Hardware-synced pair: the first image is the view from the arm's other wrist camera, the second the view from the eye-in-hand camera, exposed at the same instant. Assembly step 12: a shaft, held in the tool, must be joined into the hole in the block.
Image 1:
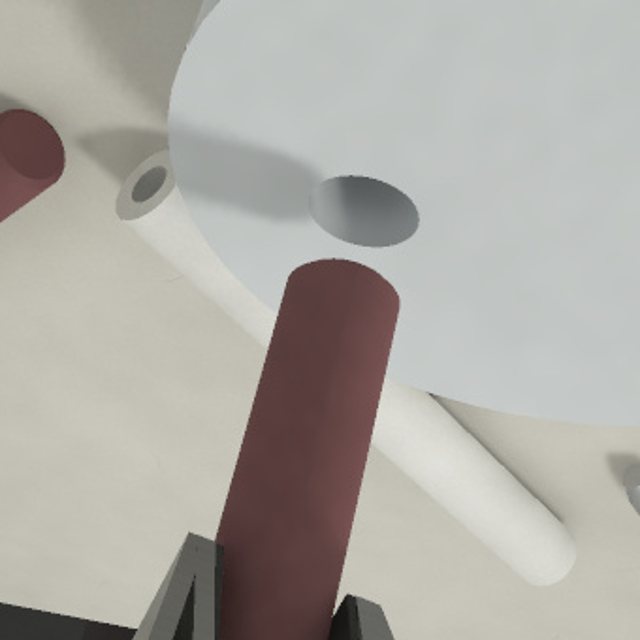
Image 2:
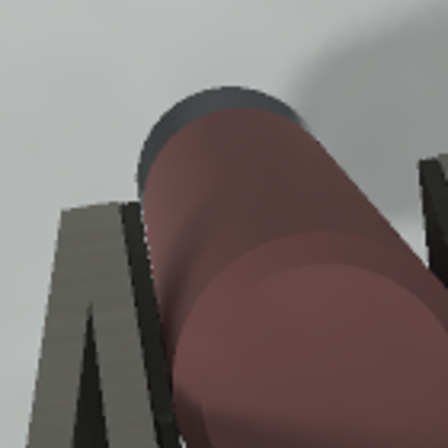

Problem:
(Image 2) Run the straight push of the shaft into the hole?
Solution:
Yes. It's lined up and straight, so push it straight in.
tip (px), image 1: [345, 287]
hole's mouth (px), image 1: [363, 212]
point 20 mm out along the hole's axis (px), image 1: [331, 340]
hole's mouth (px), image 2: [233, 183]
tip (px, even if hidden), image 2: [243, 208]
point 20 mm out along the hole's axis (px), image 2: [251, 222]
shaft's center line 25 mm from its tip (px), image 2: [271, 266]
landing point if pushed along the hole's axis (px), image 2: [233, 185]
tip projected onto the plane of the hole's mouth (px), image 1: [363, 211]
